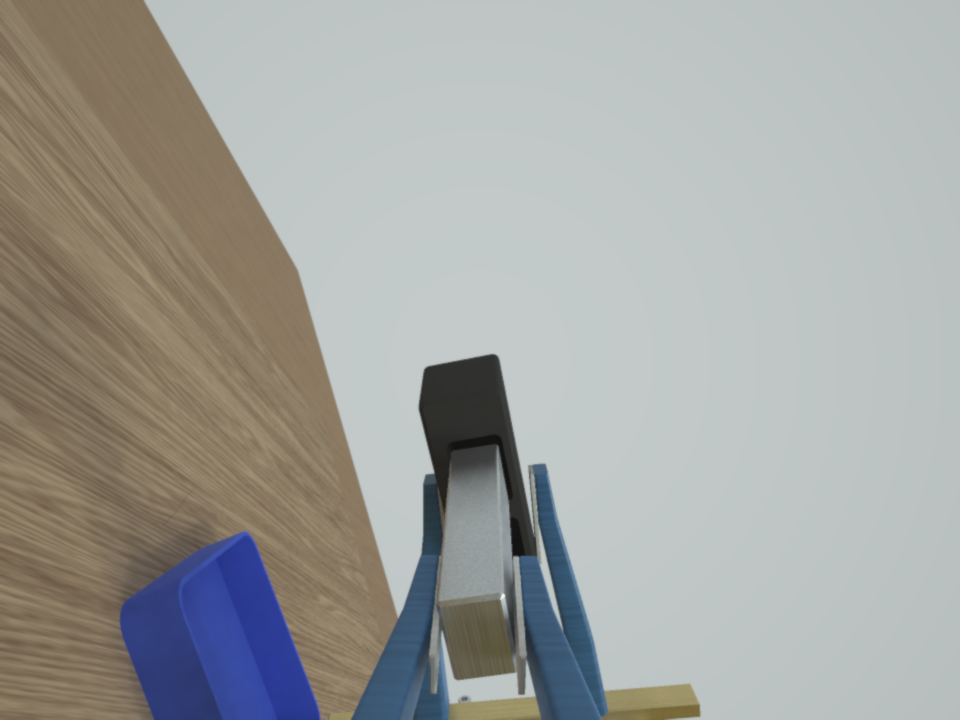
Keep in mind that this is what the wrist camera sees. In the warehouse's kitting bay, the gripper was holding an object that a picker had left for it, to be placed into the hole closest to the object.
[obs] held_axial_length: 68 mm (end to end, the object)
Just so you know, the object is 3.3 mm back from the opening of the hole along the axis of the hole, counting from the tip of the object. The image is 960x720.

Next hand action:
It's lined up and straight, so guide it straight in.
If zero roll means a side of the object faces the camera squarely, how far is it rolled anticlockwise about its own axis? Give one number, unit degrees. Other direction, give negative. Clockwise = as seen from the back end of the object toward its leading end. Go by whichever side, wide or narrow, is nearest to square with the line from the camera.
11
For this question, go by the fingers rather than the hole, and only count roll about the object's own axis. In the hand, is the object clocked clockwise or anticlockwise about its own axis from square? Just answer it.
Anticlockwise
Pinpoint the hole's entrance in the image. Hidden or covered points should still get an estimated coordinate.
(480, 472)
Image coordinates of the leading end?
(480, 476)
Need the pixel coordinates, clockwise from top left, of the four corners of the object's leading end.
(454, 451), (495, 445), (505, 501), (465, 507)
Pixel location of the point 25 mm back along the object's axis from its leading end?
(479, 523)
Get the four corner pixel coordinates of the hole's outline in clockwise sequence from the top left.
(444, 443), (500, 433), (514, 500), (460, 510)
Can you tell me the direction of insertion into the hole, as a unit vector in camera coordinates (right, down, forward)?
[-0.03, -0.35, 0.94]
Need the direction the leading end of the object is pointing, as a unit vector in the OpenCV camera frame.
[0.01, -0.34, 0.94]
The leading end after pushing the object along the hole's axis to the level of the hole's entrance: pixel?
(480, 471)
